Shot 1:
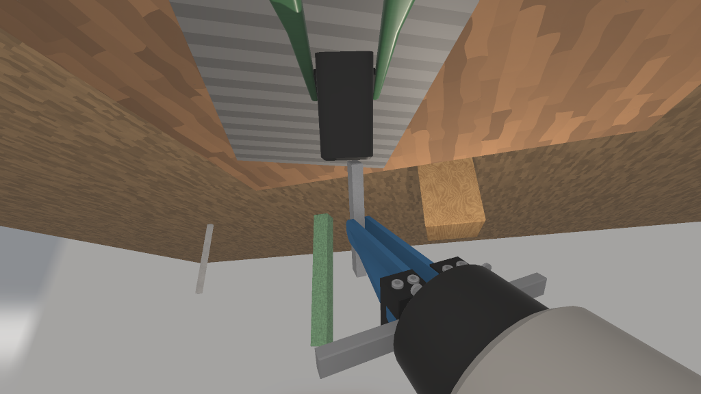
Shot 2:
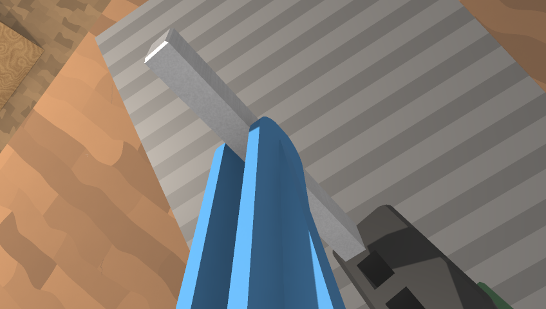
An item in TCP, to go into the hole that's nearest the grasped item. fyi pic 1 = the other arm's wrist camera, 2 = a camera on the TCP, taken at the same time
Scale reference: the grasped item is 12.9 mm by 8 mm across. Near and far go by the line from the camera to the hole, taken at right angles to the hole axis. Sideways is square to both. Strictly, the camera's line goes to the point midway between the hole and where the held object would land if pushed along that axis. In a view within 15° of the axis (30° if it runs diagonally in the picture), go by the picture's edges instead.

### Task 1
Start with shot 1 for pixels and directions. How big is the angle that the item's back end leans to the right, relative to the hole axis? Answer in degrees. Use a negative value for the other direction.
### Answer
1

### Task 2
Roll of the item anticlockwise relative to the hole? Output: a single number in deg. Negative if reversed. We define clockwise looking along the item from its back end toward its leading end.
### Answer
-13

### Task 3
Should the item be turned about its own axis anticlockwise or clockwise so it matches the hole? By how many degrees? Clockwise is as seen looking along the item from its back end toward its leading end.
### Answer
13 degrees anticlockwise

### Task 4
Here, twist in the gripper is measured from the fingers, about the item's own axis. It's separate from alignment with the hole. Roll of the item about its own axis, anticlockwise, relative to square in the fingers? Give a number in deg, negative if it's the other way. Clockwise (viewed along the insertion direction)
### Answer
6

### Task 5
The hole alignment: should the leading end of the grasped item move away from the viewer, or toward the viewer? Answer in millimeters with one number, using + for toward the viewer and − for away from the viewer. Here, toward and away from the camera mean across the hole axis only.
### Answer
6.5

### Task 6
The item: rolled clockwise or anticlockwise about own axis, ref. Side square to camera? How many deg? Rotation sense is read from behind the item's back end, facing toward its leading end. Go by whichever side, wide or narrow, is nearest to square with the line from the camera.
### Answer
15 degrees clockwise
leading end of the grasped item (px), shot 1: (354, 161)
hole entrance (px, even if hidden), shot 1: (354, 149)
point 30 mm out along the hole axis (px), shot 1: (355, 192)
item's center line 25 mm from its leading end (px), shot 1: (356, 195)
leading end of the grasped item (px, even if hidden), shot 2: (351, 243)
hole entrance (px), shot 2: (374, 269)
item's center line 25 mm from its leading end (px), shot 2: (310, 200)
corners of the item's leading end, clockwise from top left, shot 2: (340, 237), (355, 227), (364, 250), (347, 260)
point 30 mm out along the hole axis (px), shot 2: (327, 216)
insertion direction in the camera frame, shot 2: [0.60, 0.67, 0.44]
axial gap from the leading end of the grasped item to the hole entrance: 9.4 mm
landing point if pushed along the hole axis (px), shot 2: (365, 258)
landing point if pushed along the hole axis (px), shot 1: (354, 148)

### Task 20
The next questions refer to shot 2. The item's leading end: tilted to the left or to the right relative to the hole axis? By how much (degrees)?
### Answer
1 degree right

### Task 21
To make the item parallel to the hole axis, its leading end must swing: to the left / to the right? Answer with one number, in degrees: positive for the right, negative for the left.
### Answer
-1

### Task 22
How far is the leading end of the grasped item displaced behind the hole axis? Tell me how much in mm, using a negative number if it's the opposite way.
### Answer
6.5

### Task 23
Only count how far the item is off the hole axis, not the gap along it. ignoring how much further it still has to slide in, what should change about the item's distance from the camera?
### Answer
make it closer

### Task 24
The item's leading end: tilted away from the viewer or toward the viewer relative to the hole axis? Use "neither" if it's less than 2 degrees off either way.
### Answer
neither
